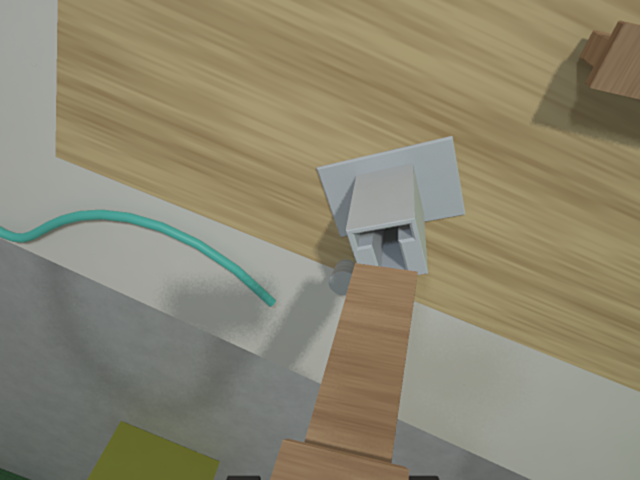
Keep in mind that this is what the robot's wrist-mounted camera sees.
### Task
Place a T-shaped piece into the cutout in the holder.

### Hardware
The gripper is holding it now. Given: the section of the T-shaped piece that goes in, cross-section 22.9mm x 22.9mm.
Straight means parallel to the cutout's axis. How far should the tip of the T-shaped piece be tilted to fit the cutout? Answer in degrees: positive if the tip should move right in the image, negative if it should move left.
-6.5°
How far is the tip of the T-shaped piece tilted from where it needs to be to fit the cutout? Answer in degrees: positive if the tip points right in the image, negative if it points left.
+6.5°
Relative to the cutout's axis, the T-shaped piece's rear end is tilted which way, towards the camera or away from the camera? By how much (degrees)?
7.9 degrees away
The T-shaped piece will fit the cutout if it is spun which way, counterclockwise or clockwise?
counterclockwise
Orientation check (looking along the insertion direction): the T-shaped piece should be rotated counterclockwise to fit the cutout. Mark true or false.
True
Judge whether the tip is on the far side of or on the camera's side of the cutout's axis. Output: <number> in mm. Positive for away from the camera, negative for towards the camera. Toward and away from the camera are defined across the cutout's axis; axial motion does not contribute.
-1.8
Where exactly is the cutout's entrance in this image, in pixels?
[387, 252]
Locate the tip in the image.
[385, 287]
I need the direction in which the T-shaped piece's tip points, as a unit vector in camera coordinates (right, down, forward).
[0.25, -0.66, 0.70]
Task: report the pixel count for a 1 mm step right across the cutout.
2.3
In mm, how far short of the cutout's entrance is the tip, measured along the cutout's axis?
24.8 mm
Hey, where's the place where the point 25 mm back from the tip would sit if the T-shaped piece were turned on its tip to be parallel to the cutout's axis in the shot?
[382, 335]
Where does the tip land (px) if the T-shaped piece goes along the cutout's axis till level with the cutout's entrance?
[387, 249]
